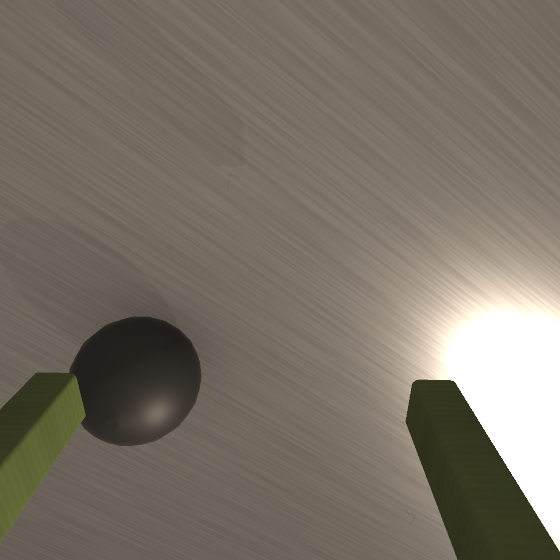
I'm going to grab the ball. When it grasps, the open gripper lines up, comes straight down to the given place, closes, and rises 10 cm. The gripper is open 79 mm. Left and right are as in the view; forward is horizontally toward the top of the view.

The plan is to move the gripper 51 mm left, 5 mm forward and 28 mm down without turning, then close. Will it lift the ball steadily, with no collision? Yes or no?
No
